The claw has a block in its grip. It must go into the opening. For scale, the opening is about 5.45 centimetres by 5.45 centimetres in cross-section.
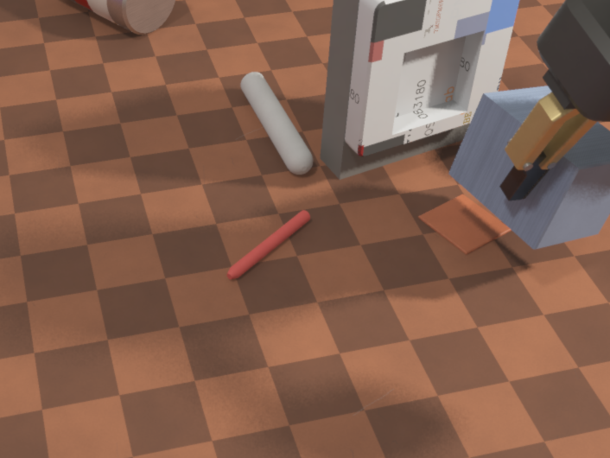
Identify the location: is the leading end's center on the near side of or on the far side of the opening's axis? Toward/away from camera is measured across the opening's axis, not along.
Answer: far side
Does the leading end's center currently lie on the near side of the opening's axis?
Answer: no
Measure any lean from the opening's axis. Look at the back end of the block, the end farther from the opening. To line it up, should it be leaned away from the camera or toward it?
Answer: Toward it
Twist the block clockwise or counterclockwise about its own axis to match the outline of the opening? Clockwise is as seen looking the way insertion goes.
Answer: counterclockwise
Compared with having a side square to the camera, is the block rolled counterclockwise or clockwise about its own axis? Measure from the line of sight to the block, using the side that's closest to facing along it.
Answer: counterclockwise
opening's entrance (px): (437, 83)
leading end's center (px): (497, 129)
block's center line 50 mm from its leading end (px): (559, 179)
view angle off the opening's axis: 50°
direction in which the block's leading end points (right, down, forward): [-0.50, -0.65, 0.58]
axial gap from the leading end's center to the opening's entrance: 46.9 mm
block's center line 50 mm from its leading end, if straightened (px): (556, 179)
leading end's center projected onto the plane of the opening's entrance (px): (447, 87)
